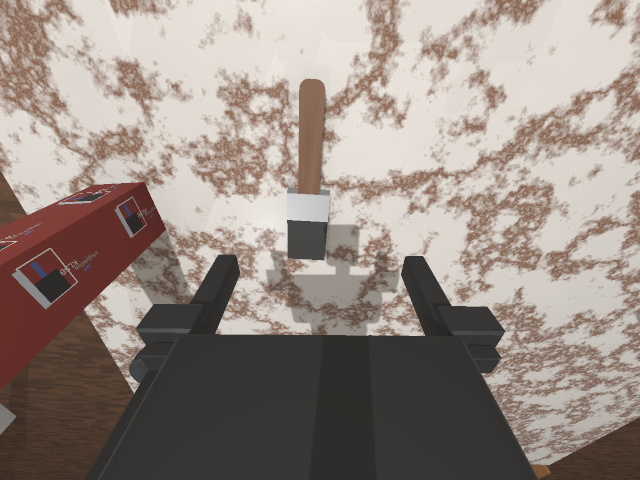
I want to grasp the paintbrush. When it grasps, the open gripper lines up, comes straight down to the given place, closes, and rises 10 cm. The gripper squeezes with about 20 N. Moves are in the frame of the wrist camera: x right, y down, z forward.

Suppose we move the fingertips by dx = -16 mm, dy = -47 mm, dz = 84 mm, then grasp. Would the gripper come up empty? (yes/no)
no

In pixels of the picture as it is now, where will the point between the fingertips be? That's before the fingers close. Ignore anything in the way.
[302, 202]

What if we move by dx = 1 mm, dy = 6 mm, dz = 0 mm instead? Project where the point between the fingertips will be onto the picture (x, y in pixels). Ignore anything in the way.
[321, 273]

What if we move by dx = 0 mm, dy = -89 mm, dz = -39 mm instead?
[320, 58]

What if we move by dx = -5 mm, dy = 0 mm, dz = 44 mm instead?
[313, 257]

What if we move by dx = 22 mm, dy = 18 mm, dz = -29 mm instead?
[368, 309]

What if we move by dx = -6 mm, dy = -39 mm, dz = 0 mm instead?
[309, 196]

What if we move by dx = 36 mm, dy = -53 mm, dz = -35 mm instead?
[405, 148]

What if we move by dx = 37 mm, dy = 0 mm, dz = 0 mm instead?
[384, 263]

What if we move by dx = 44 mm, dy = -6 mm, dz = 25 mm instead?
[385, 251]
